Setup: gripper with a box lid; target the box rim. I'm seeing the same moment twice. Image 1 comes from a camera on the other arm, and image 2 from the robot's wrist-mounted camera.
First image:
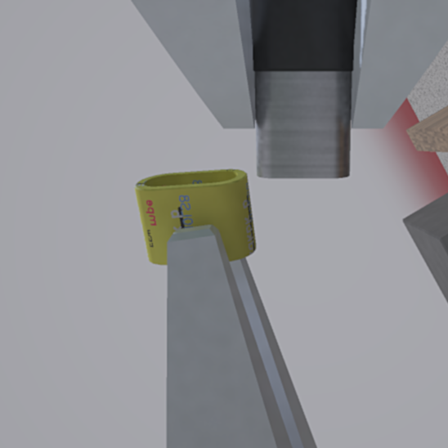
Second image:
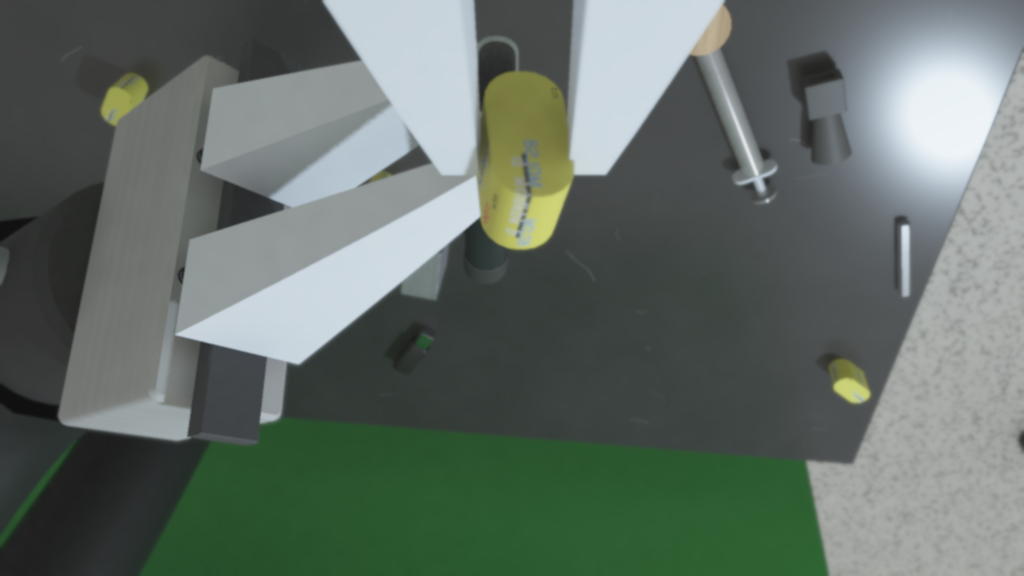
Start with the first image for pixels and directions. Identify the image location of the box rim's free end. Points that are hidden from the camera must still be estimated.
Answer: (303, 174)
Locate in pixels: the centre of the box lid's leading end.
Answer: (190, 178)
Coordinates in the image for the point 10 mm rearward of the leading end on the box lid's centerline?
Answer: (197, 222)
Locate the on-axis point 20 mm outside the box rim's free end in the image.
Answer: (303, 265)
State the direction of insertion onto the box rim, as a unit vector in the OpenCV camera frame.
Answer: [0.00, -0.96, -0.27]
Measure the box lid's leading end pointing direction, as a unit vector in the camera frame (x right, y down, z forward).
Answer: [-0.09, -0.93, -0.35]
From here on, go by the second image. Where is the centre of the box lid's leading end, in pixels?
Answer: (514, 189)
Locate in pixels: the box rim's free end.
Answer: (496, 78)
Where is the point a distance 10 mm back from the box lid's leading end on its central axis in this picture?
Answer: (522, 157)
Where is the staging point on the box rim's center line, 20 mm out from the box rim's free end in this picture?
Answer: (501, 7)
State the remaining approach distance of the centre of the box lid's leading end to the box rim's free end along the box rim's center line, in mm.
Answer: 1.4 mm
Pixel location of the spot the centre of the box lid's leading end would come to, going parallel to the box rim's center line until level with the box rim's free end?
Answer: (513, 193)
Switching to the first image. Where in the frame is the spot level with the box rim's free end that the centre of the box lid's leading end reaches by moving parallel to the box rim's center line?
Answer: (190, 172)
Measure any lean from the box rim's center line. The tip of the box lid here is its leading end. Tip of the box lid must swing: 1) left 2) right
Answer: 2
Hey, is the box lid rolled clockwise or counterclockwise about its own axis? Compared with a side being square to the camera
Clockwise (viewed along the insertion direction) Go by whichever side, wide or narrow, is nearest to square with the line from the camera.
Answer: counterclockwise
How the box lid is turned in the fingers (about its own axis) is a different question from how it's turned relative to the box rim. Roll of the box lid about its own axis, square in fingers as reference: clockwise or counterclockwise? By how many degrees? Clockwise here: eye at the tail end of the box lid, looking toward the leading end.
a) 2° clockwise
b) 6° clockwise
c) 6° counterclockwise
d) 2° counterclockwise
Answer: c
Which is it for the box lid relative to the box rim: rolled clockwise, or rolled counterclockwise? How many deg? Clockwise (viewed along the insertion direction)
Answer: 6° counterclockwise
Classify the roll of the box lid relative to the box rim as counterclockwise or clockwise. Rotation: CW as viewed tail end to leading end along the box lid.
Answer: counterclockwise
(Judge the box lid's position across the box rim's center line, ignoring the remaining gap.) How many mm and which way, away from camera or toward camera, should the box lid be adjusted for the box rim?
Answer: 5.3 mm toward the camera.
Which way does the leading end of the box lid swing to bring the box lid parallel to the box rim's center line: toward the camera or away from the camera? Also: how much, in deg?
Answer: 4° away
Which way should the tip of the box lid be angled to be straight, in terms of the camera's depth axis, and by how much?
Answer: Away from the camera, 4°
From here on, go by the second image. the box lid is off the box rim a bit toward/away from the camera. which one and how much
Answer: toward, 23.8 mm
